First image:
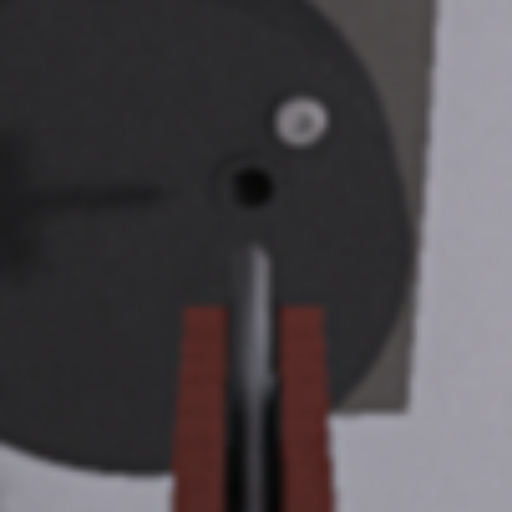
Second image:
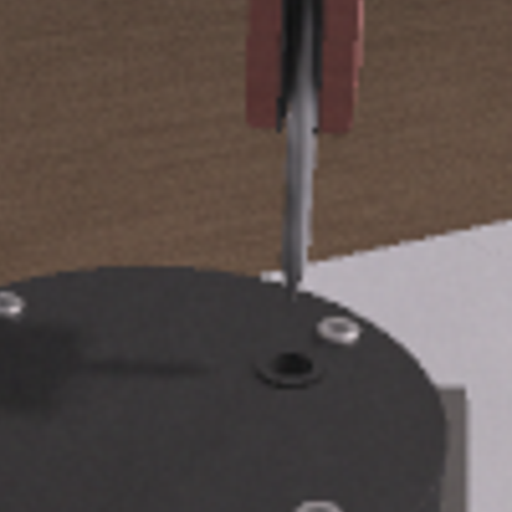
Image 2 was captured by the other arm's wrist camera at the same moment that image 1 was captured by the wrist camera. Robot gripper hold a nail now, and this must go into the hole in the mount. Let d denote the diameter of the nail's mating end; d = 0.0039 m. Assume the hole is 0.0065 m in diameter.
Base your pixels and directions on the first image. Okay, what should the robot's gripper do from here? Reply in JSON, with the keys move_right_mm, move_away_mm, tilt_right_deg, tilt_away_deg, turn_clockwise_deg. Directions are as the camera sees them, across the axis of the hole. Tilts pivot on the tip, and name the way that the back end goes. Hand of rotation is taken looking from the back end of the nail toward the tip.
{"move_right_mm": 0.3, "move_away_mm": -0.7, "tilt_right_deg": -1, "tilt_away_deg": 0, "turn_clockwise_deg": 0}
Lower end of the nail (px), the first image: (249, 236)
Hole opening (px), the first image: (251, 188)
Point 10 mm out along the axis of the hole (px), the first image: (251, 225)
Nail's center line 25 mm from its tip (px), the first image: (251, 352)
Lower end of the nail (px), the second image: (291, 298)
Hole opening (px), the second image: (290, 364)
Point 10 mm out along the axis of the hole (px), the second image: (293, 305)
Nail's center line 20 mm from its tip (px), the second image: (299, 172)
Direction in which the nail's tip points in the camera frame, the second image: [-0.08, 0.86, 0.50]
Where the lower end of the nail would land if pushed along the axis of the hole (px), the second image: (288, 367)
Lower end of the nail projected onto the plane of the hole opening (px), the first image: (249, 192)
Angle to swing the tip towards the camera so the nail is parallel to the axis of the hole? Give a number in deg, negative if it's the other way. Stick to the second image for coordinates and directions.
0
